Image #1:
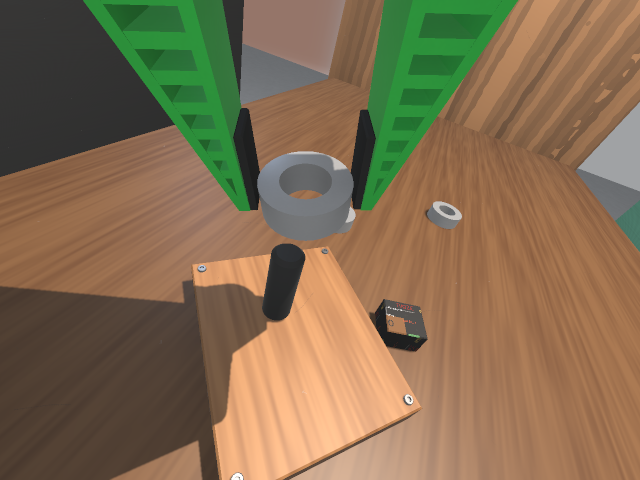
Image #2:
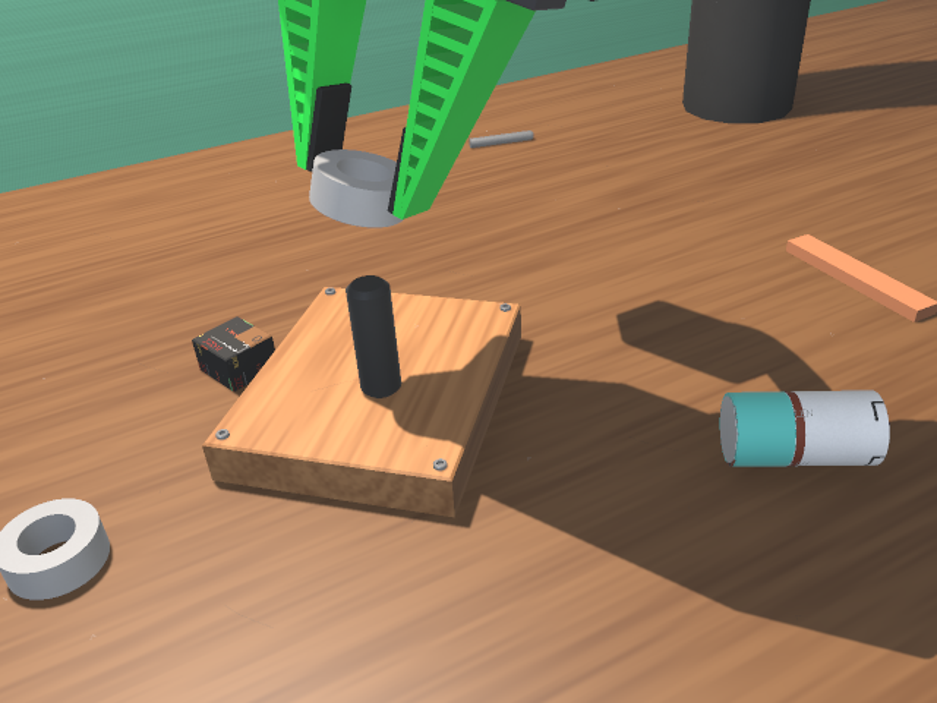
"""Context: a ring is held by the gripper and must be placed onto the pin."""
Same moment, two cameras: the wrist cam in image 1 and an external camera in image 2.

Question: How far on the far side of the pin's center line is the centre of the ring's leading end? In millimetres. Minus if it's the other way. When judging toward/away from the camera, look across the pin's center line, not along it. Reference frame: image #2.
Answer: 3
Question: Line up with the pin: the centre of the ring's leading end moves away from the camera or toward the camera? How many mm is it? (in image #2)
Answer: Toward, 3 mm
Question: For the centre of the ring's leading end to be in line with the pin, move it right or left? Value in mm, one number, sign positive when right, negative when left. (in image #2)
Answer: -1
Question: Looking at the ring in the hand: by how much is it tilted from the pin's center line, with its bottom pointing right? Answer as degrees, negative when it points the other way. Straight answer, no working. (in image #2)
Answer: -15.9
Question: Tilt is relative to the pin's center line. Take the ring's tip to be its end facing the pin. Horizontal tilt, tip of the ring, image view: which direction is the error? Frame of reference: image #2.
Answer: Left
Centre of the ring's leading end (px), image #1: [305, 206]
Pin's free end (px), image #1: [289, 252]
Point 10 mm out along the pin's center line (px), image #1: [293, 235]
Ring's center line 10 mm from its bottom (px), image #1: [305, 186]
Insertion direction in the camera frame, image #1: [-0.23, 0.72, 0.65]
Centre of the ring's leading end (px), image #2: [358, 205]
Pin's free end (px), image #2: [367, 283]
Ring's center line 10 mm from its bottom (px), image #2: [363, 177]
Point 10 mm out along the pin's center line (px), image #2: [363, 257]
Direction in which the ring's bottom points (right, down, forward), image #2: [-0.22, 0.82, 0.53]
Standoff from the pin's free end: 28 mm
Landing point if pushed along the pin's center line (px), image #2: [368, 278]
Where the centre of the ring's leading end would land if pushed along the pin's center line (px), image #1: [293, 257]
